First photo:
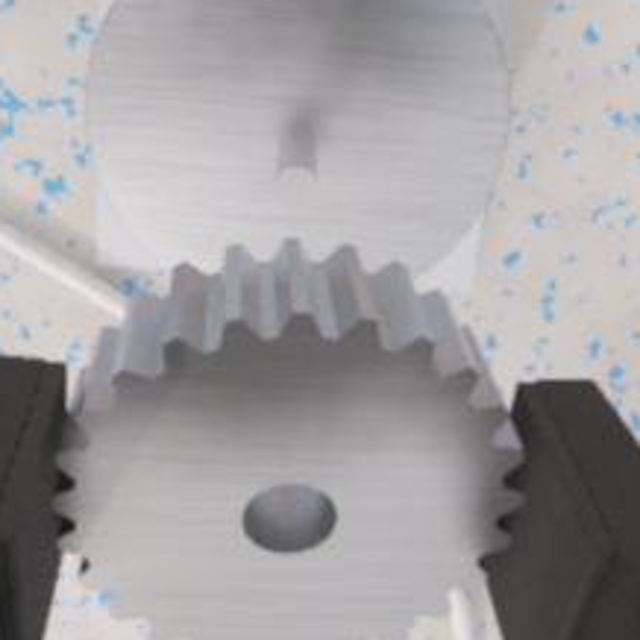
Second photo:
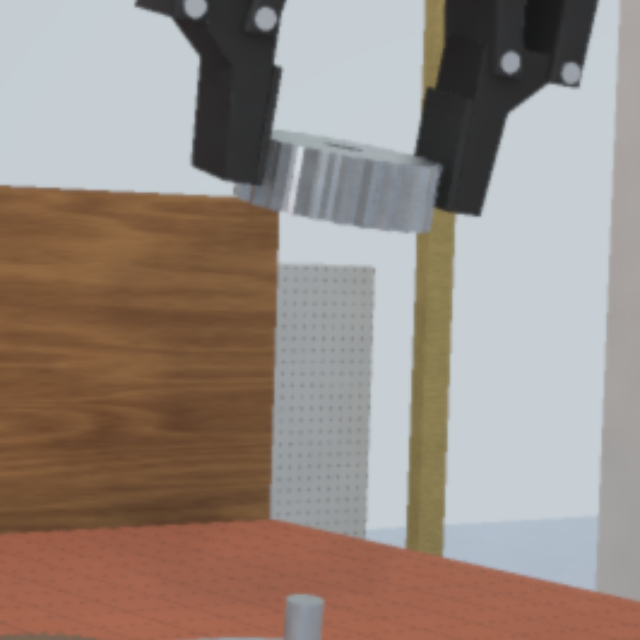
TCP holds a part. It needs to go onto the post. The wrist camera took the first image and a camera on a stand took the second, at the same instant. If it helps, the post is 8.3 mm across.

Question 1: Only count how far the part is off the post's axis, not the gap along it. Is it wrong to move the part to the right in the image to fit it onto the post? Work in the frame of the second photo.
No
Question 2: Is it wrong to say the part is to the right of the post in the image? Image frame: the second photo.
Yes
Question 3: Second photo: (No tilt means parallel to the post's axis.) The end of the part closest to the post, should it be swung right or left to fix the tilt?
It should be swung right.
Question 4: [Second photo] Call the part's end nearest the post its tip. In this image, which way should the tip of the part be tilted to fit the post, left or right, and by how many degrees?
Right, 5.2 degrees
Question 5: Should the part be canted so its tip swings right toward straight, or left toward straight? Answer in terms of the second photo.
Right
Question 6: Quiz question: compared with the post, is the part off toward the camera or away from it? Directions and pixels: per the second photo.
Away from it
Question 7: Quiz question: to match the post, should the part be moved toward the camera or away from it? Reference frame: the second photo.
Toward it
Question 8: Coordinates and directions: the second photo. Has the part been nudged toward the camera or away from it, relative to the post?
Away from it
